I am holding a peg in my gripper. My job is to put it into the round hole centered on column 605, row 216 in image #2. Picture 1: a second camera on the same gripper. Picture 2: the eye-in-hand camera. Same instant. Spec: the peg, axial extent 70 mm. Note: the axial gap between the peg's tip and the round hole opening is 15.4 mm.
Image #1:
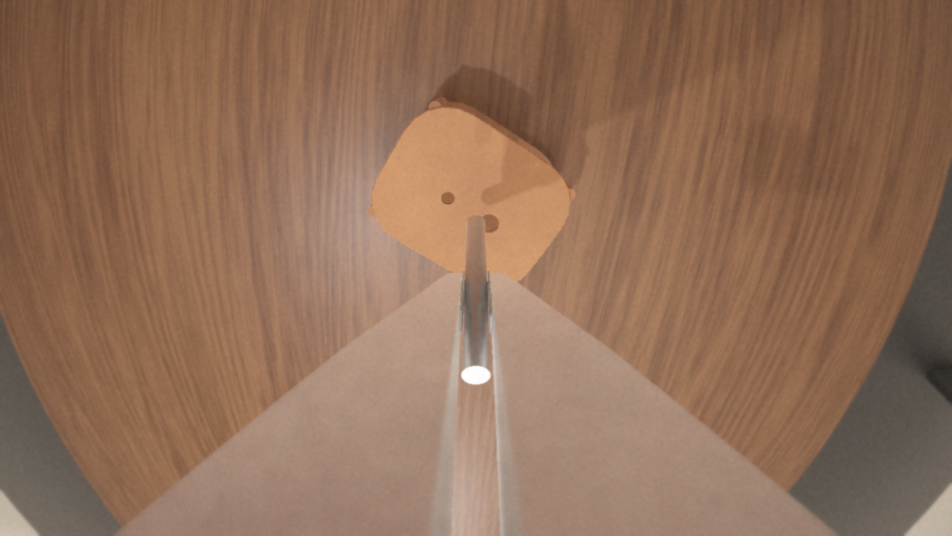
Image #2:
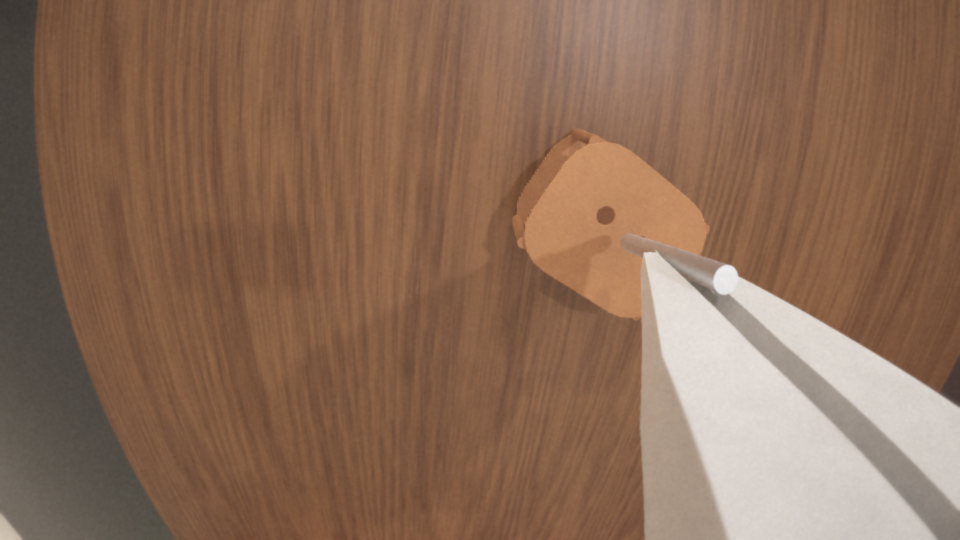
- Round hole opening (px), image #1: [489, 223]
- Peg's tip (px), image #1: [475, 223]
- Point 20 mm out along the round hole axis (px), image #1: [490, 241]
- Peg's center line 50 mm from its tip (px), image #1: [475, 319]
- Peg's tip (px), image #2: [628, 242]
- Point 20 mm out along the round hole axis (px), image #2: [620, 231]
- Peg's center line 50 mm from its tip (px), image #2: [688, 265]
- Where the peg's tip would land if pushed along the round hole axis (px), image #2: [616, 229]
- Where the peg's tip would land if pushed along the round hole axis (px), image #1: [476, 210]
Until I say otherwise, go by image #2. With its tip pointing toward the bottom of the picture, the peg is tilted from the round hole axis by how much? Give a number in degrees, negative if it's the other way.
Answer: 12.6
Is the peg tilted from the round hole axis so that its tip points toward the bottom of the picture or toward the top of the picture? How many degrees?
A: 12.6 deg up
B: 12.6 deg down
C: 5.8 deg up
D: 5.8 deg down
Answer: B
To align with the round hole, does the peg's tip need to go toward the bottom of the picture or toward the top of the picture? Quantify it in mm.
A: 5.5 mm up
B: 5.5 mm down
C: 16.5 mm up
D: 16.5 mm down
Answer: A
